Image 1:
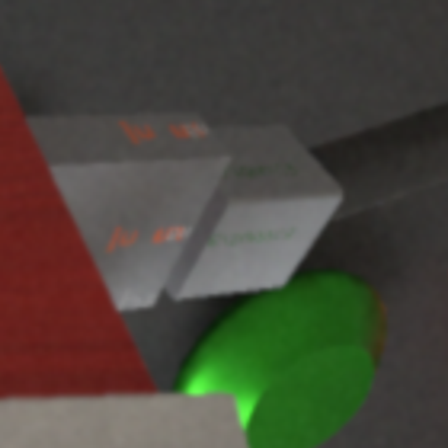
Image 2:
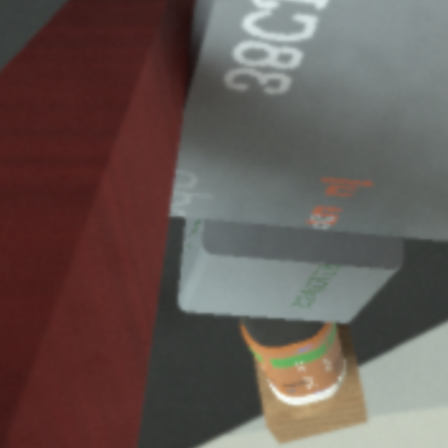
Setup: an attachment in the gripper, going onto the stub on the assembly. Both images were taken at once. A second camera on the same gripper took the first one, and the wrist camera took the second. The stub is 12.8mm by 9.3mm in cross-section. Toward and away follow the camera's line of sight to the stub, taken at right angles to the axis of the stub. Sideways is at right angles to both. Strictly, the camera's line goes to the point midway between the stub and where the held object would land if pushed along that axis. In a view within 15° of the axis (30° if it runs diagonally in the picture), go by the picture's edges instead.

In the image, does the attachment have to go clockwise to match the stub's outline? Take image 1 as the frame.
No.
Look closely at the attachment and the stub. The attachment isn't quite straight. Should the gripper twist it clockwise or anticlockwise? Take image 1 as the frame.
anticlockwise
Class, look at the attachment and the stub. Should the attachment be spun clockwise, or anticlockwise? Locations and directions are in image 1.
anticlockwise
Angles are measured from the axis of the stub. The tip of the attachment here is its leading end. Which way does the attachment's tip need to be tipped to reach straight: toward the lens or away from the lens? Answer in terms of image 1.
Toward the lens, by 11.5°.
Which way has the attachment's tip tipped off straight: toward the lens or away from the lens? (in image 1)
Away from the lens, by 11.5°.
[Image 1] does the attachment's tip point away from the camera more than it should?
yes
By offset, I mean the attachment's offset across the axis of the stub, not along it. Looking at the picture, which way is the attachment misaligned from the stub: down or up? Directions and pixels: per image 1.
Down
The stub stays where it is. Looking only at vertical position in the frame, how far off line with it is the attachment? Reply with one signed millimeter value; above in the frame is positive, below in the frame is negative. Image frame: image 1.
-1.2 mm
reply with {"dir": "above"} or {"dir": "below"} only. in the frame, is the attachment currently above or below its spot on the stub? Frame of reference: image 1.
{"dir": "below"}
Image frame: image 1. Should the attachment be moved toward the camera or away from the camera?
away from the camera
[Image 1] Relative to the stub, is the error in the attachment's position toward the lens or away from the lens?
Toward the lens
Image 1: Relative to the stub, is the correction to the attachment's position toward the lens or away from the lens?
Away from the lens
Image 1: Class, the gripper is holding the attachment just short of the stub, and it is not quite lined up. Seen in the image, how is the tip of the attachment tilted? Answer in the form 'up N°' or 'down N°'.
down 11.8°
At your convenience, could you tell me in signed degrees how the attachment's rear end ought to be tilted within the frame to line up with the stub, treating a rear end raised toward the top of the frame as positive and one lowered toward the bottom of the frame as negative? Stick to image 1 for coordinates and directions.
-11.8°
